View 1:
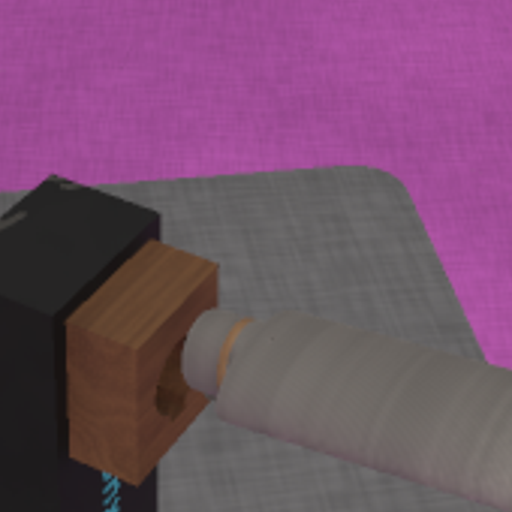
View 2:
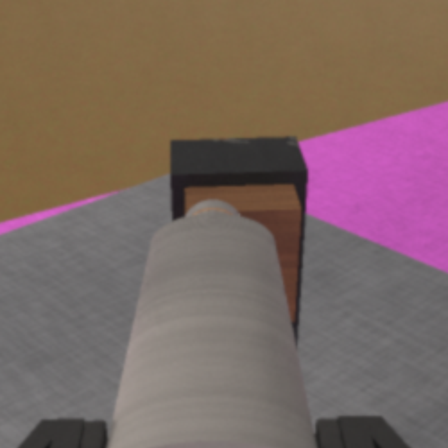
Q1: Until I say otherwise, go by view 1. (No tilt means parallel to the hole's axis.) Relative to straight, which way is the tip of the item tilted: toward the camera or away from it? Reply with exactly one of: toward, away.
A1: away

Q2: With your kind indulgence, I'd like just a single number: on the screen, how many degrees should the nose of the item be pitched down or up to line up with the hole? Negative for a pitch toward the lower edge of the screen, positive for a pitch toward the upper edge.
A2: +4°

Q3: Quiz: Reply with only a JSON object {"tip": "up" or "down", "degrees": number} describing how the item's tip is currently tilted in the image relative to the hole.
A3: {"tip": "down", "degrees": 4}

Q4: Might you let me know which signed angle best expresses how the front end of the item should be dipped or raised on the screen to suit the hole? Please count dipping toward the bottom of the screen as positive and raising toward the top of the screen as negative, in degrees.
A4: -4°

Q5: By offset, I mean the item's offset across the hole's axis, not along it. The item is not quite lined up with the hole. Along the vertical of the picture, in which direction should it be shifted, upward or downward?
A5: Downward

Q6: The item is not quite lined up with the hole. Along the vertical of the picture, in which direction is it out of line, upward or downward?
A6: Upward

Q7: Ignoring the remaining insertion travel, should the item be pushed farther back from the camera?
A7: Yes.

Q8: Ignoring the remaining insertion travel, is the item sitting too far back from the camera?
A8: No.
